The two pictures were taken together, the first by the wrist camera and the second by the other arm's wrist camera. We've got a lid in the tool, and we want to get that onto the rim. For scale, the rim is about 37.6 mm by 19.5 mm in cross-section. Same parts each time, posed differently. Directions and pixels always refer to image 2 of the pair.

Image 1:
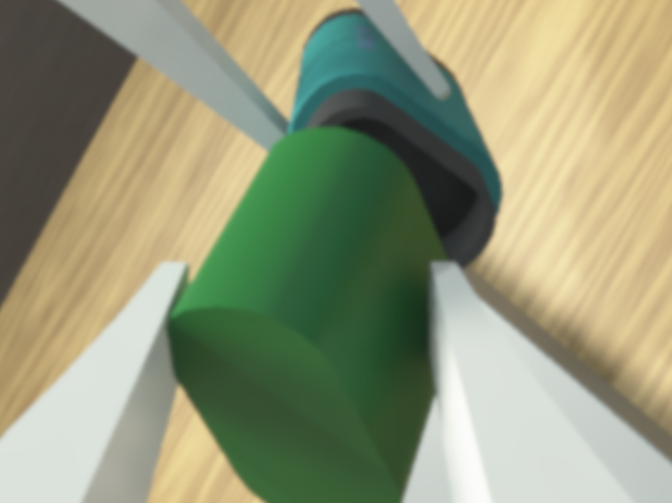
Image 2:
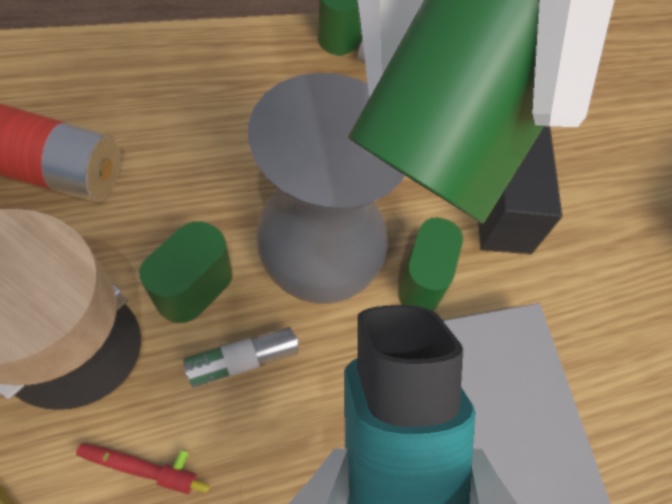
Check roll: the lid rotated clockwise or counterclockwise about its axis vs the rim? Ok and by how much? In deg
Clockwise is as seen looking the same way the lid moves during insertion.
35° clockwise

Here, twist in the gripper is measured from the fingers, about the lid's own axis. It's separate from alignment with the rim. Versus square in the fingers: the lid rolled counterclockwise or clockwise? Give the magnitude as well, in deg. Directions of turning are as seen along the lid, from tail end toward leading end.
22° counterclockwise

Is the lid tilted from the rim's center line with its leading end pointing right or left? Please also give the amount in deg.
30° left

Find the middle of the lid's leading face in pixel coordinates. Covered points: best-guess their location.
(421, 185)

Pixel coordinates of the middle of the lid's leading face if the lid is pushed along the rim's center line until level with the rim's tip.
(417, 343)

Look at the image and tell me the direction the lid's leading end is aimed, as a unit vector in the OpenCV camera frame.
[-0.52, 0.83, 0.18]

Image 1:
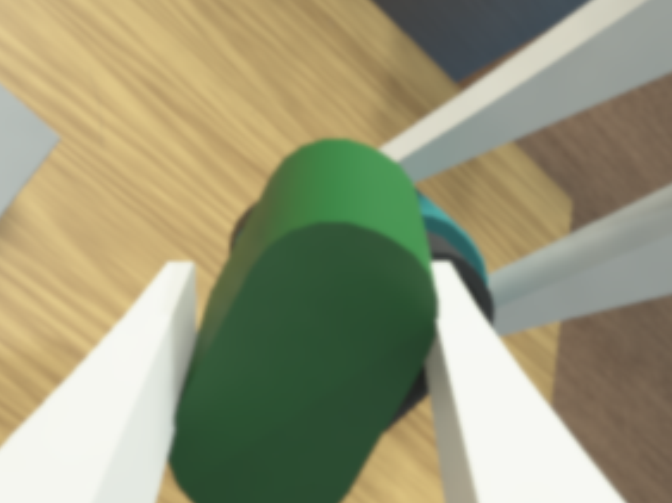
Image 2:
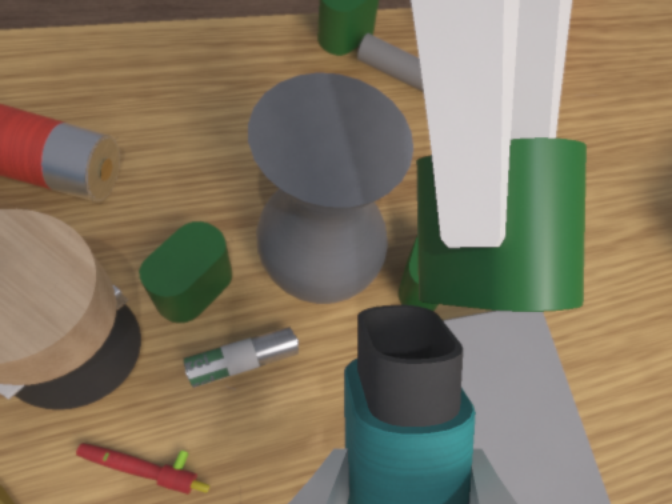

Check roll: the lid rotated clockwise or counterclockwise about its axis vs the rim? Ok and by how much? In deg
25° counterclockwise

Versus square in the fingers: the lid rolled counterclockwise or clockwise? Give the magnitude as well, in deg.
27° clockwise

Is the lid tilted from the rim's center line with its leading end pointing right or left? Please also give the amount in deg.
3° right

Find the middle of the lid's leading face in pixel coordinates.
(495, 302)

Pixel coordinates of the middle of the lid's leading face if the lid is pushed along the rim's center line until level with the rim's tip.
(493, 325)

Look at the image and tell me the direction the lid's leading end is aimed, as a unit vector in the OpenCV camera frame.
[0.02, 0.99, 0.13]

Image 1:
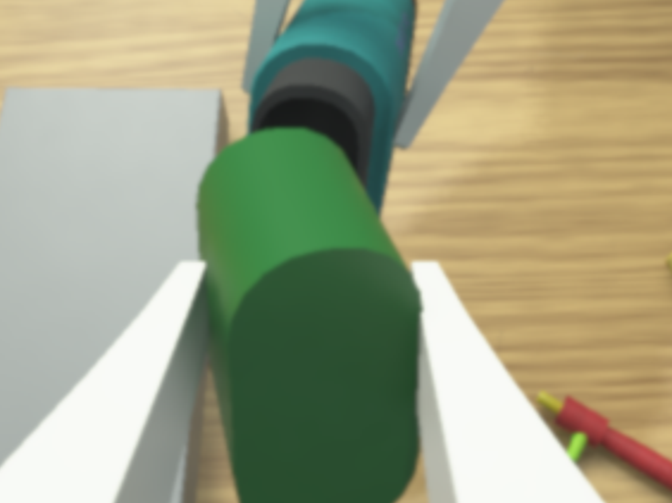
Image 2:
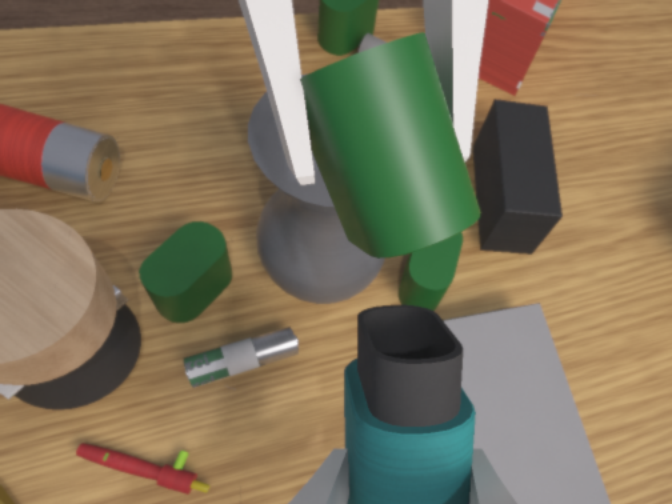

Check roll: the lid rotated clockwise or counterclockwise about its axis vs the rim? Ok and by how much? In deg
6° counterclockwise

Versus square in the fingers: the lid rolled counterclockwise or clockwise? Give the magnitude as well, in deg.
0°

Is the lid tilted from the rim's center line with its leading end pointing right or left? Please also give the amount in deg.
21° right

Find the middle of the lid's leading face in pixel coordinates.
(408, 227)

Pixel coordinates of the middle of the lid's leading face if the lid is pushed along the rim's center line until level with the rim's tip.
(406, 330)

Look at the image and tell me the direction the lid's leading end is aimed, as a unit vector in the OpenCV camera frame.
[0.33, 0.87, 0.37]

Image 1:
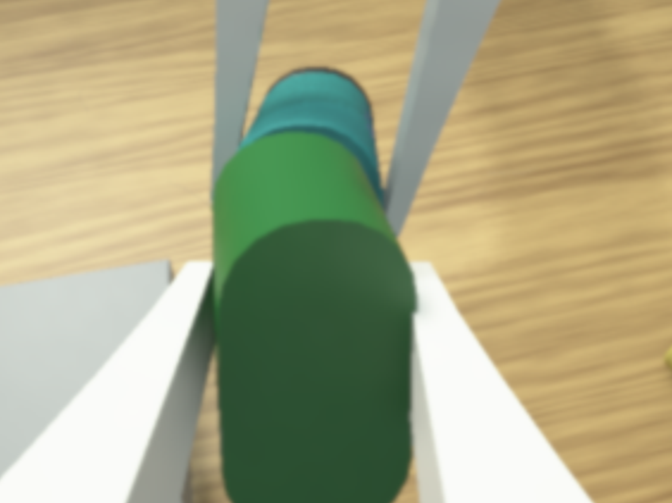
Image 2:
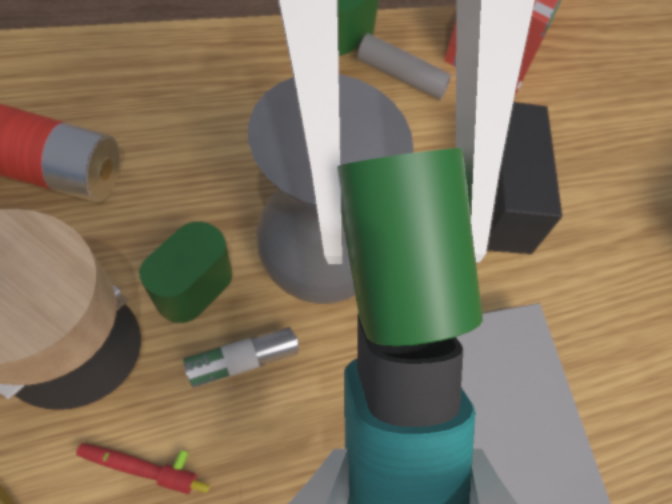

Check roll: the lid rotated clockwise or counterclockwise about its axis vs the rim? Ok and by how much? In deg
2° clockwise

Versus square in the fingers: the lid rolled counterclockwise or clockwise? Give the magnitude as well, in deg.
0°

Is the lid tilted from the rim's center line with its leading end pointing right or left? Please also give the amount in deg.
10° right

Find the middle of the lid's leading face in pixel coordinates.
(416, 318)

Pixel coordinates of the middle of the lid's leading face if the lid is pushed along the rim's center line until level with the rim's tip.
(415, 335)

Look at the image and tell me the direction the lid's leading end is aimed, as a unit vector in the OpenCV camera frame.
[0.14, 0.96, 0.24]

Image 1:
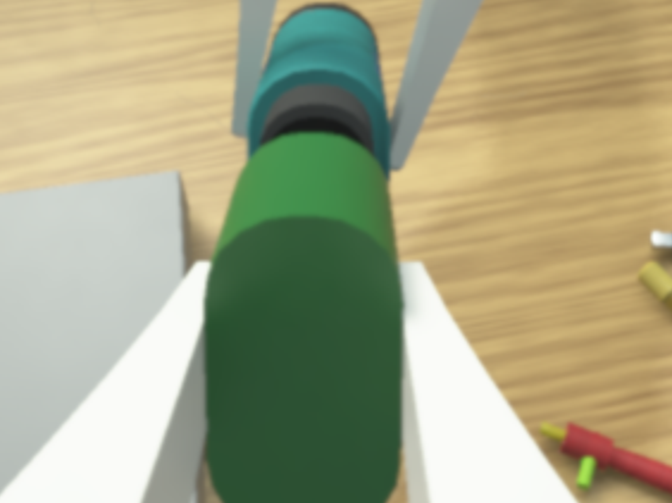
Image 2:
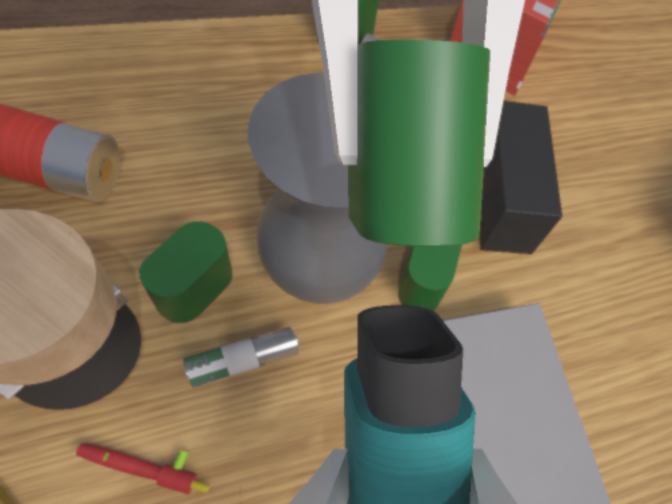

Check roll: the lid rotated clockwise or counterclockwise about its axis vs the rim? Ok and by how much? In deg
0°

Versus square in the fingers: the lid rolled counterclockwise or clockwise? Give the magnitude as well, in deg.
0°

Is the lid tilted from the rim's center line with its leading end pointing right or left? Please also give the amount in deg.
0°

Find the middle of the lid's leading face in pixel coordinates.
(408, 226)

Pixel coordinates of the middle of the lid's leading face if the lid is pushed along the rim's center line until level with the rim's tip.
(406, 330)

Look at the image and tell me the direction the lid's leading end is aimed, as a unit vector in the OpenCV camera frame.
[-0.03, 0.95, 0.32]
